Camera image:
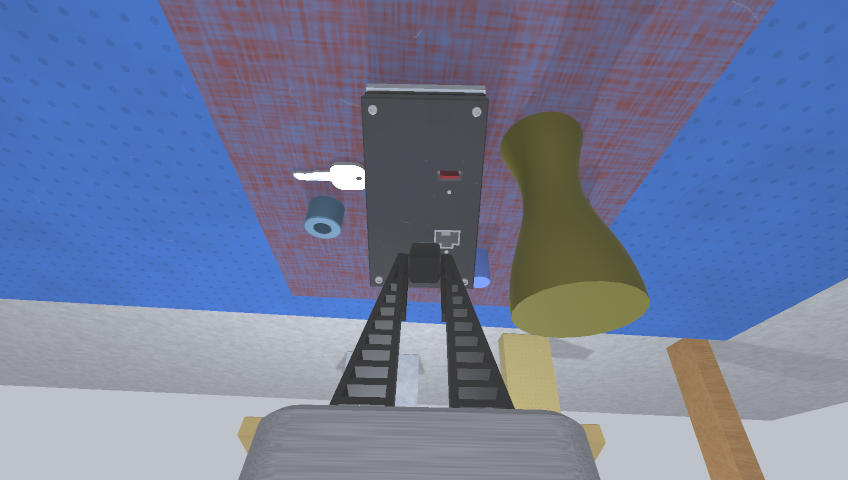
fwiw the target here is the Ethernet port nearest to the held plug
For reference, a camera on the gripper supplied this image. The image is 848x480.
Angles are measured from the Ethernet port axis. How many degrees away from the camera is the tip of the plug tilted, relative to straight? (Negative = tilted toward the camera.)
14°
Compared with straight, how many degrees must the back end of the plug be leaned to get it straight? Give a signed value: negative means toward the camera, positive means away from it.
+14°
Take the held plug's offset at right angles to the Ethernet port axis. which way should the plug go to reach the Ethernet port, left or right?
right
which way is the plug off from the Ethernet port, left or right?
left
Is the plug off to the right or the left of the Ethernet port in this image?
The left
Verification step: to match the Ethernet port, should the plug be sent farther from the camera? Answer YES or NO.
NO
